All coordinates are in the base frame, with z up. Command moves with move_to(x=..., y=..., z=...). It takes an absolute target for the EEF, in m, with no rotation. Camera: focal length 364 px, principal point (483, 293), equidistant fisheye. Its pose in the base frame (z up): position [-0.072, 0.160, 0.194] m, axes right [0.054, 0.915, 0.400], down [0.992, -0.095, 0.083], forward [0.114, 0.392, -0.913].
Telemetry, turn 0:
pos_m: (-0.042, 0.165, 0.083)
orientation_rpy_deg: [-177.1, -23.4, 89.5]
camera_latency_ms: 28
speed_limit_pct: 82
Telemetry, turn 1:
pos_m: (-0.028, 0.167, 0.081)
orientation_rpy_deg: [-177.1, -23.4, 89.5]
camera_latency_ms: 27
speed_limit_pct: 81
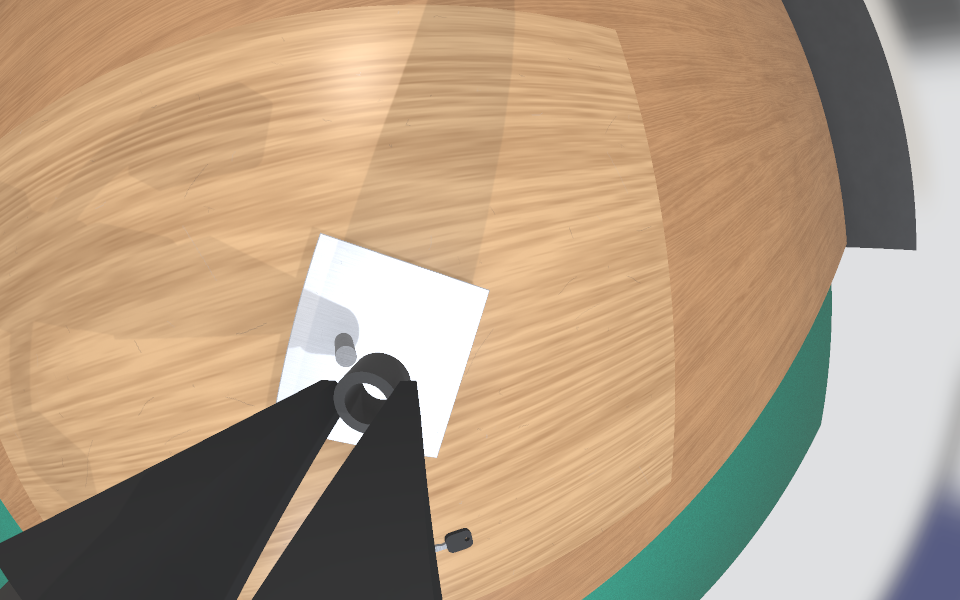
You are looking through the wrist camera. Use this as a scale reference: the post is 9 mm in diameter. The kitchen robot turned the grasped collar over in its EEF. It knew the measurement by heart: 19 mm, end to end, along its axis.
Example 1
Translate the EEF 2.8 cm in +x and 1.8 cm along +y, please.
move_to(x=0.000, y=0.185, z=0.081)
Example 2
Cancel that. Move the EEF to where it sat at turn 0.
move_to(x=-0.042, y=0.165, z=0.083)
